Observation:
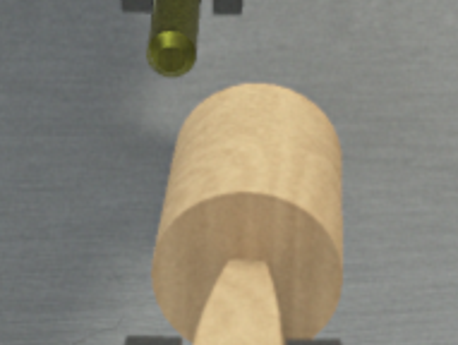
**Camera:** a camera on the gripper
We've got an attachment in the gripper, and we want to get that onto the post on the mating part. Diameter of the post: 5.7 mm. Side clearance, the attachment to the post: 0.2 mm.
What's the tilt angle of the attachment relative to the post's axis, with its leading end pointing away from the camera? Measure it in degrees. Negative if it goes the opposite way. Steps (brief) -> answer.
Leading end at (258, 159)
30 mm back along its center line: (244, 305)
If it were straight, that would be at (258, 317)
The difference has a component of 11.0 px towards the camera
At about 9.67 px/mm, that's 11.0 / 9.67 = 1.1 mm
Its tail end leans asin(1.1 / 30) = 2° that way, so its leading end points away from the camera
So: 2
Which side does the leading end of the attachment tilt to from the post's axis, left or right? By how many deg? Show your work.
Leading end at (258, 159)
30 mm back along its center line: (244, 305)
If it were straight, that would be at (258, 317)
The difference has a component of 15.0 px left
At about 11.42 px/mm, that's 15.0 / 11.42 = 1.3 mm
Its tail end leans asin(1.3 / 30) = 2° that way, so its leading end points right
So: Right, 2°
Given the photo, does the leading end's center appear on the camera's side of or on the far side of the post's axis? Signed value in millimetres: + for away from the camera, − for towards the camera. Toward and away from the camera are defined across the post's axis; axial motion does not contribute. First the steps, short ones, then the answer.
Leading end at (258, 159), post at (171, 59)
Gap along the axis ≈ 17.9 mm
Pushed straight on, it lands at (258, 85)
Its miss has a component of 21.8 px away from the camera
Scale that way ≈ 8.08 px/mm
Offset = 21.8 / 8.08 = 2.7 mm
So: 2.7
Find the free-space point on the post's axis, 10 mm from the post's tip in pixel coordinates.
(166, 97)
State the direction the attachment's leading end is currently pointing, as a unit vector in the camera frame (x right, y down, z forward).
[0.04, -0.41, 0.91]
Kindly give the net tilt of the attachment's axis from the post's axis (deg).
3°
